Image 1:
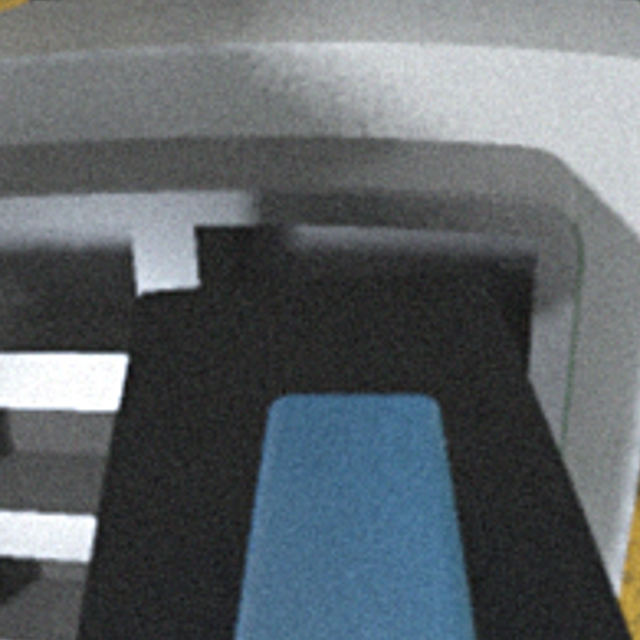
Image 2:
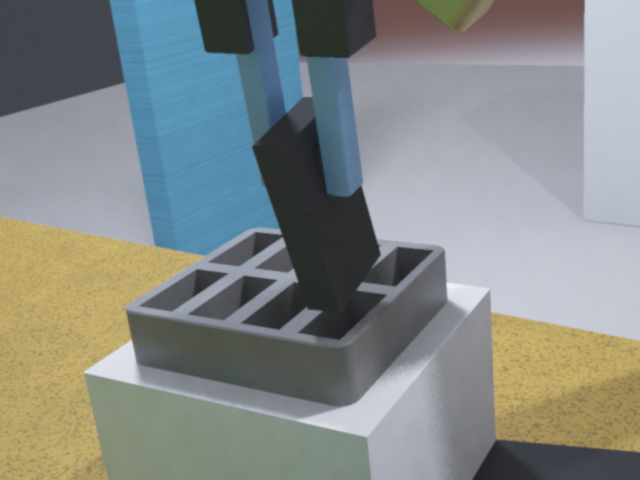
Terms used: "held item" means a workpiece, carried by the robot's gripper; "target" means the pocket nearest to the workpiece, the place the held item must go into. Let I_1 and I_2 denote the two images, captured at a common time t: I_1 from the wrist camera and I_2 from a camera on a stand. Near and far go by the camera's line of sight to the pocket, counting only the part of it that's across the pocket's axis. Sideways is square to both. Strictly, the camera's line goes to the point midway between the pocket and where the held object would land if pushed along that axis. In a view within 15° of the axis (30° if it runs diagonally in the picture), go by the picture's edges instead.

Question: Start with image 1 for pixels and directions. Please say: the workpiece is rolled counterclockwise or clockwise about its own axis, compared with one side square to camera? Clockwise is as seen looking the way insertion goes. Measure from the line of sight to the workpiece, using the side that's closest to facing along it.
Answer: clockwise
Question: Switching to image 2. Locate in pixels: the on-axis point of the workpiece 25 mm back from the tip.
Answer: [332, 238]
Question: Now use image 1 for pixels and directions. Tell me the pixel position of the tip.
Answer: [315, 336]
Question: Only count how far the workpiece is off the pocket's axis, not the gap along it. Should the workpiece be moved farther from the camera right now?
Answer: No
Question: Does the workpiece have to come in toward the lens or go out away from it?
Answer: in
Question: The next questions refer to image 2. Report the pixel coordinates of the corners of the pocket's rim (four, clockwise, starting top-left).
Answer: [297, 332], [347, 289], [387, 294], [339, 340]
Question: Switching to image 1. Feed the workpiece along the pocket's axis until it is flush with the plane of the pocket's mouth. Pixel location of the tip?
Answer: [333, 296]
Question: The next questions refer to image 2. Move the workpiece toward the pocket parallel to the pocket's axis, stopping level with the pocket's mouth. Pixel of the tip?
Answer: [348, 309]
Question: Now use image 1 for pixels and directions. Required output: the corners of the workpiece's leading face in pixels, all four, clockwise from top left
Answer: [141, 289], [483, 271], [477, 384], [156, 402]
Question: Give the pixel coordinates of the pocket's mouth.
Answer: [363, 298]
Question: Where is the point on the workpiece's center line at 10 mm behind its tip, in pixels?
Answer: [318, 371]
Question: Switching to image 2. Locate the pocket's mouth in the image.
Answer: [344, 313]
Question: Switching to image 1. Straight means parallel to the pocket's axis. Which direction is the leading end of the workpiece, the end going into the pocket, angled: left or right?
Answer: left
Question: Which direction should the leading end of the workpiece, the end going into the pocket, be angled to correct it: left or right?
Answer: right
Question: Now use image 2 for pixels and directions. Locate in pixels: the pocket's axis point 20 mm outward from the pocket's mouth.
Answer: [340, 274]
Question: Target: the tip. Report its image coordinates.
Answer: [345, 282]
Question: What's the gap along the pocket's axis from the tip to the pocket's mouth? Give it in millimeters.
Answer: 14.3 mm
